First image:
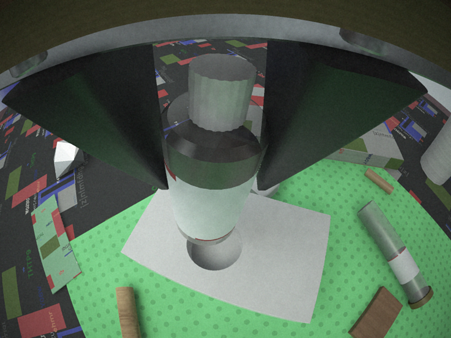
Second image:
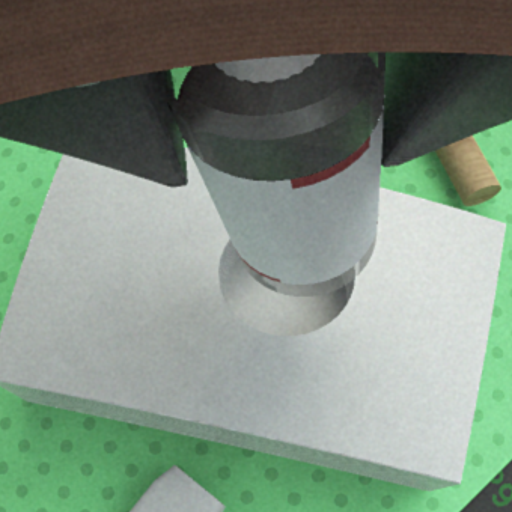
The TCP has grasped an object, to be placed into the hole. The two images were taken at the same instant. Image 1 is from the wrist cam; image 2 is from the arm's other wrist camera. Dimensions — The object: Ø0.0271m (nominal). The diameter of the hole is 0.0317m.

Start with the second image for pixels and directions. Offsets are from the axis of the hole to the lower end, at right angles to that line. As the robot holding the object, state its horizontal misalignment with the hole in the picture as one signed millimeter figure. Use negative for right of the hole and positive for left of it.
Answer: -3.1 mm
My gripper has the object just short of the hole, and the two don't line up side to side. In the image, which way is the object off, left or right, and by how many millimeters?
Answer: Right, 3.1 mm
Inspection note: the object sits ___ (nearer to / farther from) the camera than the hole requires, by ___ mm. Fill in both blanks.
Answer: Nearer to, 2.6 mm
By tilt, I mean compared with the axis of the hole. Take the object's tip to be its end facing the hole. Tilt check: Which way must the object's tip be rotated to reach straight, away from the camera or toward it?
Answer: The tip must be rotated 2° toward the camera.
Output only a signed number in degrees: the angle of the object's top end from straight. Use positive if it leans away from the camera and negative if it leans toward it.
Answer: -2
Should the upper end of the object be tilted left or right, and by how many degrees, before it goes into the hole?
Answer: Right, 8 degrees
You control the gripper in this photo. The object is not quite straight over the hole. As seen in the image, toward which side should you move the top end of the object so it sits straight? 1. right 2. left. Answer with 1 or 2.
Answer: 1
